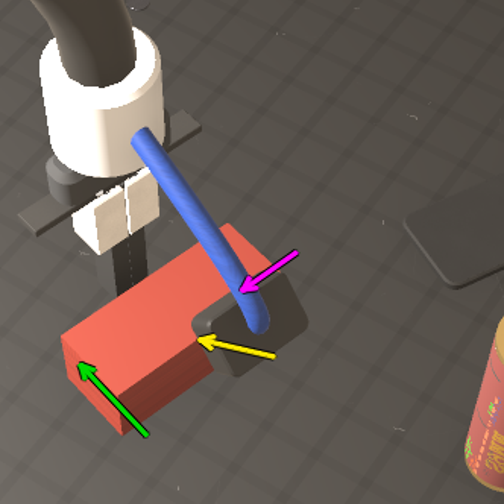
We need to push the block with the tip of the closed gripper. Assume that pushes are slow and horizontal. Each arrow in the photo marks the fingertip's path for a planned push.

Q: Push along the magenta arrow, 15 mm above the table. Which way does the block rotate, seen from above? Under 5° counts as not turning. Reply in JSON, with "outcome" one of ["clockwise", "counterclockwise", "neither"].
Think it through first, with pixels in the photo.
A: The push goes from [295, 252] to [242, 289].
In the photo, it goes mostly left.
The center of mass is at [175, 327]. Projected to the push's height, it's at [176, 336].
The push's line passes through the center of mass.
Pushing left, through the center of mass, slides it with almost no turn.
Answer: {"outcome": "neither"}
